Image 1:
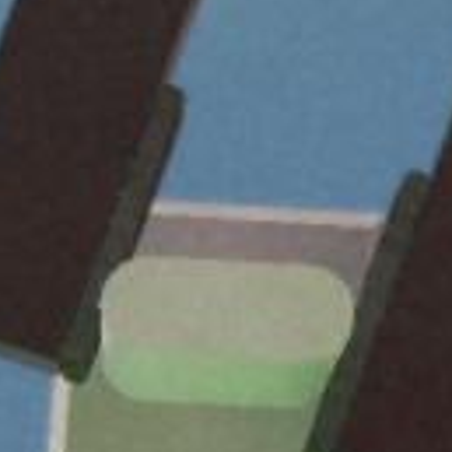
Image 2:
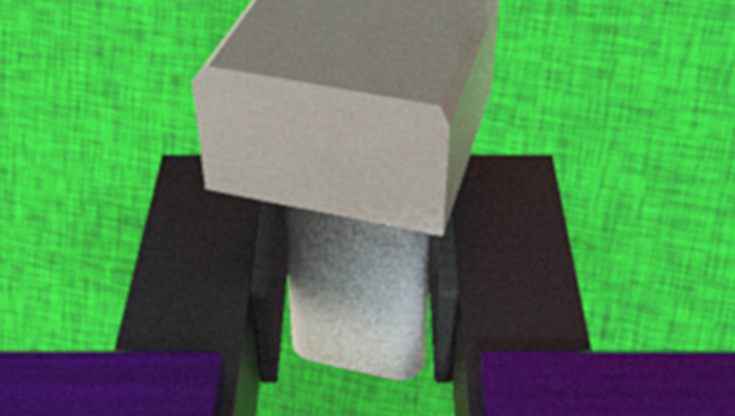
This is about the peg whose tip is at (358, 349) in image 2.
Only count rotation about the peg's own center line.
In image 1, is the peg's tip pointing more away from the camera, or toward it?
Toward
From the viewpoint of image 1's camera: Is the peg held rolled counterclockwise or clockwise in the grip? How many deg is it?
16 degrees counterclockwise
